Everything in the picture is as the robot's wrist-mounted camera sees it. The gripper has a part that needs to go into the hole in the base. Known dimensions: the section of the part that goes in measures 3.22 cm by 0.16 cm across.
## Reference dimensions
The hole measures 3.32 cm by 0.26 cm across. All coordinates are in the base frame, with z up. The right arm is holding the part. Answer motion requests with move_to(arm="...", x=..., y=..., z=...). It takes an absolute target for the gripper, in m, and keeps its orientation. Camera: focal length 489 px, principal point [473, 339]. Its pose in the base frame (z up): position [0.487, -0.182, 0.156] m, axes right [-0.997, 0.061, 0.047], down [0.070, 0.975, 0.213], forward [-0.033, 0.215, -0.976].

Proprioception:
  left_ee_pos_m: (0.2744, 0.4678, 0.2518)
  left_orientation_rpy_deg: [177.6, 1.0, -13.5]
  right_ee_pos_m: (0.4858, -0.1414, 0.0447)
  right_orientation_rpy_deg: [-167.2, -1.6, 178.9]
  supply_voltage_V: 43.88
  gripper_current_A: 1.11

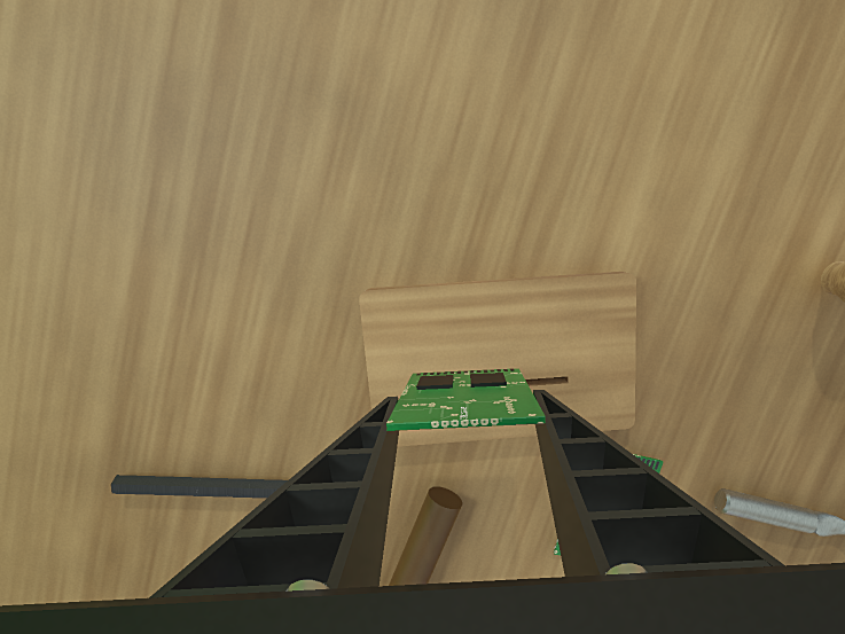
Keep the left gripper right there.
move_to(arm="left", x=0.2744, y=0.4678, z=0.2518)
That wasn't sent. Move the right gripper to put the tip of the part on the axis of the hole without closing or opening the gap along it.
move_to(arm="right", x=0.4645, y=-0.1275, z=0.0447)
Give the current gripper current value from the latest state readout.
1.11 A
